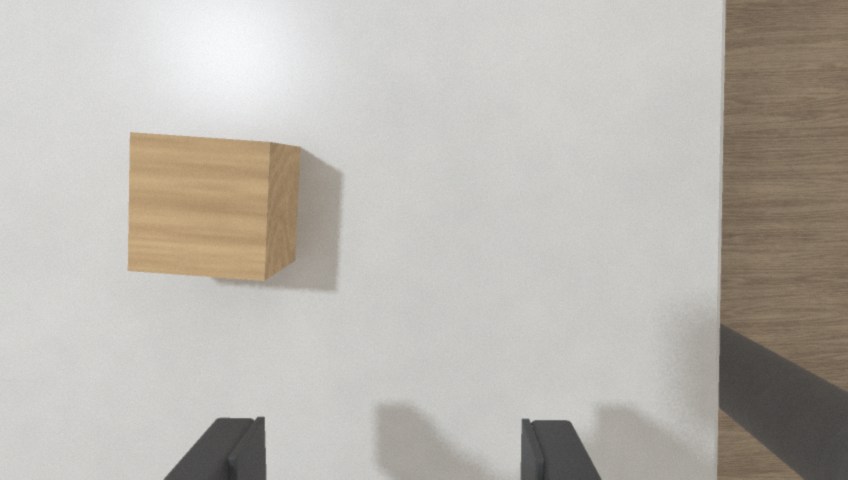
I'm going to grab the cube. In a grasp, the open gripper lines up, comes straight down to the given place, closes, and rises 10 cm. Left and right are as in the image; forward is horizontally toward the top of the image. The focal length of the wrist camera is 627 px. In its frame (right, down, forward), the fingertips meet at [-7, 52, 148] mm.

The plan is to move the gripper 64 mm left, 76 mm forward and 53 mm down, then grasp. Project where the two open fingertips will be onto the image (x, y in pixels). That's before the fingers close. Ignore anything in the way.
[98, 146] and [292, 146]

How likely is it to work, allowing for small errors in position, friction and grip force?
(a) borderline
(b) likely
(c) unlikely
b

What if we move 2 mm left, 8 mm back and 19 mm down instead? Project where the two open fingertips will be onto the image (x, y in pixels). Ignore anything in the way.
[280, 456] and [503, 458]

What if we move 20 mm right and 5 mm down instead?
[353, 452] and [601, 454]

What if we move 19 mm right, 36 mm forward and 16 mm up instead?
[331, 332] and [626, 334]

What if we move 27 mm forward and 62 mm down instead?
[314, 297] and [496, 298]

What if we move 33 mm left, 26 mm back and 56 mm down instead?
[213, 457] and [394, 459]

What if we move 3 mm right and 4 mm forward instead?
[277, 445] and [532, 447]
